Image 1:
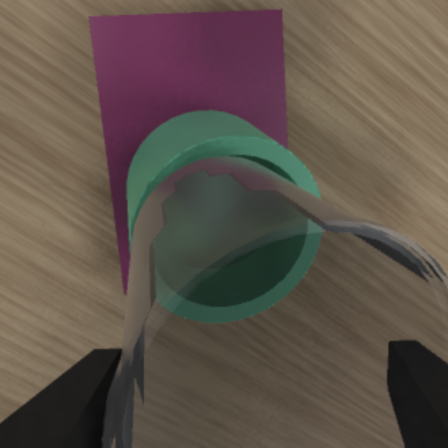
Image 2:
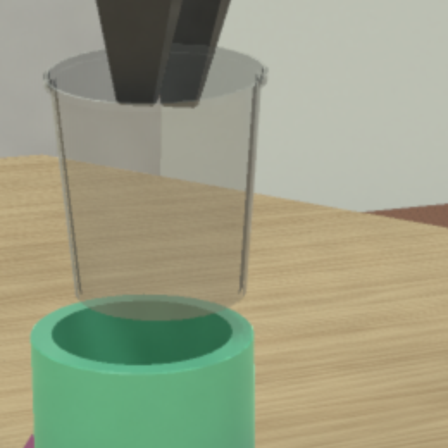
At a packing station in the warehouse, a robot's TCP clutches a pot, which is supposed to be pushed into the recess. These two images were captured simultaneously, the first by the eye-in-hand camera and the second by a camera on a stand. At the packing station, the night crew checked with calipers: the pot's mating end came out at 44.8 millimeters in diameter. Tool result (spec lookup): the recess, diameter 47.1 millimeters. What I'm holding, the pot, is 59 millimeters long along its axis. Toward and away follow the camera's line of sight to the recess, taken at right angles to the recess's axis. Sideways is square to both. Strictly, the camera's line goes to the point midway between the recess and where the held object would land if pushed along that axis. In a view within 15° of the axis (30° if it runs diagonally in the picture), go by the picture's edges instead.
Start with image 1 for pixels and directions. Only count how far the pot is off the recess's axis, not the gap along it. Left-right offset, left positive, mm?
4.0 mm
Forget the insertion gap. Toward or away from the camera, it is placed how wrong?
Too much toward the camera
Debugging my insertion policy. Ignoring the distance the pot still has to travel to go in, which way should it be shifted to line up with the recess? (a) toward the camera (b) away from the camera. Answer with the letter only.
b
